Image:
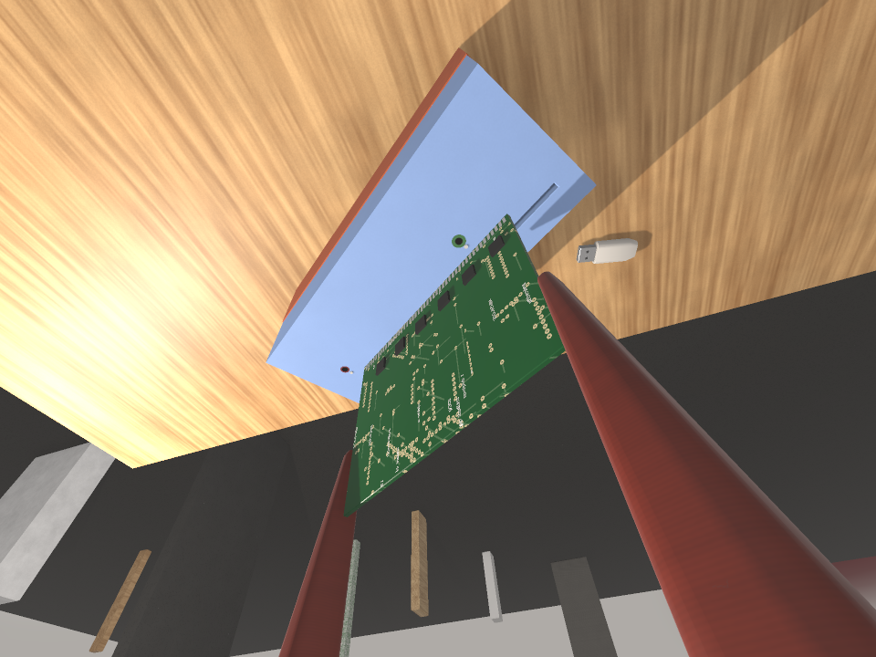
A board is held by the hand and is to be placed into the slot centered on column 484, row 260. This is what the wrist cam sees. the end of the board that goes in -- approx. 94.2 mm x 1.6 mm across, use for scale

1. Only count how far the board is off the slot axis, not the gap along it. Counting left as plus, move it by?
-29 mm
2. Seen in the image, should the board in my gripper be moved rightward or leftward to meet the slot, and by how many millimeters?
Rightward, 29 mm
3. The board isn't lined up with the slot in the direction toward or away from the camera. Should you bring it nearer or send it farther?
Farther
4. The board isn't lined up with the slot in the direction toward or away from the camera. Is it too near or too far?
Too near
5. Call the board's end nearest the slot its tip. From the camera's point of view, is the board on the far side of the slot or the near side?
The near side
